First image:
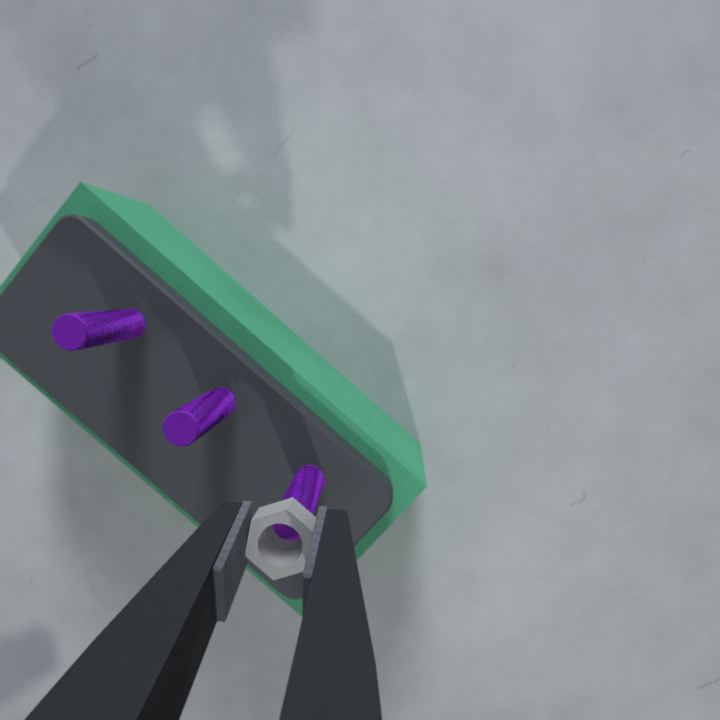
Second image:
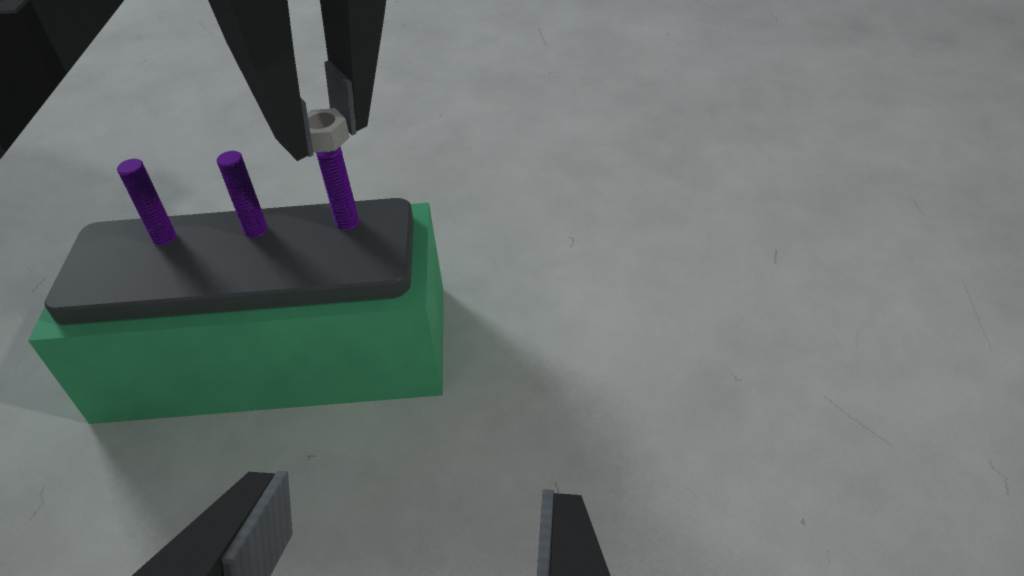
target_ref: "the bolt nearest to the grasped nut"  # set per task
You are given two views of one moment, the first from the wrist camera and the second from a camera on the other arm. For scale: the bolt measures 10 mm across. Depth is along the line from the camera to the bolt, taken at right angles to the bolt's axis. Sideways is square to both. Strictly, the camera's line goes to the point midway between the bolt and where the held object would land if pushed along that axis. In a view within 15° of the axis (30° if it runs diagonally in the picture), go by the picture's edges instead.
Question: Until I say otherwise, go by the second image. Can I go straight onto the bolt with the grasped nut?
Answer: Yes. It's lined up and straight, so push it straight on.
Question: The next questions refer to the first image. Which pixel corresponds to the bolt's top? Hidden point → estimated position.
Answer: (289, 524)
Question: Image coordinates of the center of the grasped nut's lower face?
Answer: (286, 530)
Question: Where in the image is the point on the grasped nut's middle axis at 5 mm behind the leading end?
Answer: (282, 539)
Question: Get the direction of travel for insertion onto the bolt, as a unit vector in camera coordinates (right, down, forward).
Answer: [0.06, -0.12, 0.99]
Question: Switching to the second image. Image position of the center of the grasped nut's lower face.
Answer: (325, 139)
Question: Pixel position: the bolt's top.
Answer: (328, 149)
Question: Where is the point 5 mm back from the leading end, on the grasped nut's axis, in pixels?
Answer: (322, 128)
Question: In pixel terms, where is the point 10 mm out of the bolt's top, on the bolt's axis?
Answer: (322, 127)
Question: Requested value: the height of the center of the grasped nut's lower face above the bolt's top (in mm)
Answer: 4 mm
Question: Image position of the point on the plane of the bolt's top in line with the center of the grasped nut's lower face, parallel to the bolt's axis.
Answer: (328, 149)
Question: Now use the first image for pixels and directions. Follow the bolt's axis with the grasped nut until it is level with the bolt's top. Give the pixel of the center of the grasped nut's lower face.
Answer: (289, 524)
